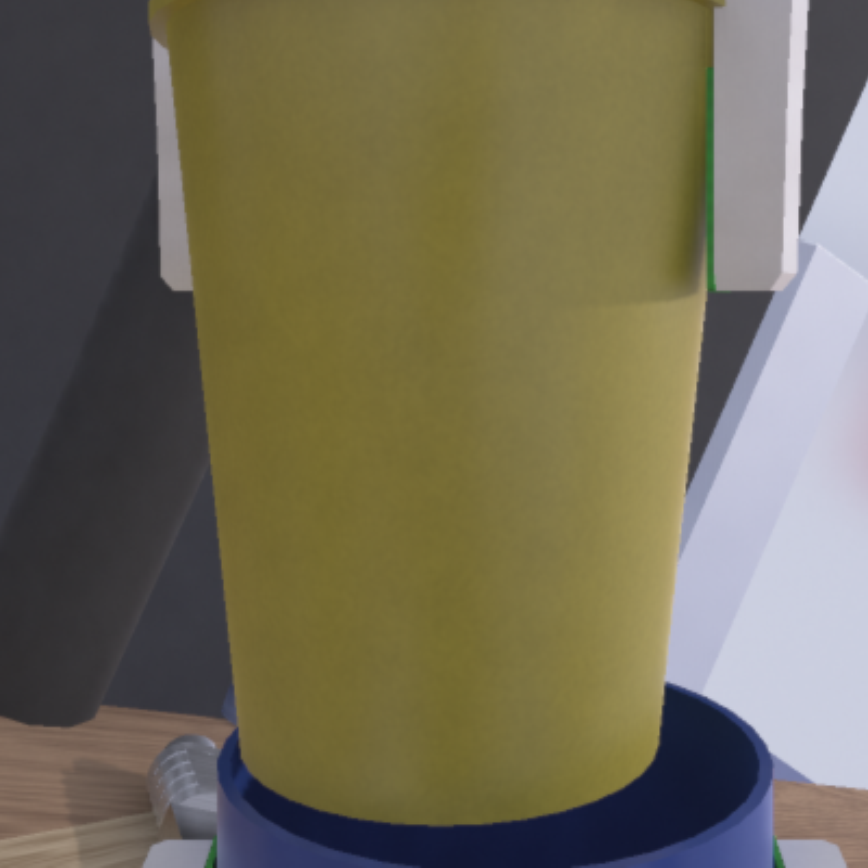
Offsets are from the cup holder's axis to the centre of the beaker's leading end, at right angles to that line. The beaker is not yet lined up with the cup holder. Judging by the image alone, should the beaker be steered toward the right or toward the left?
Toward the right
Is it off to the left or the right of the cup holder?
left
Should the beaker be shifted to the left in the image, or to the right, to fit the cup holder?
It should be shifted to the right.
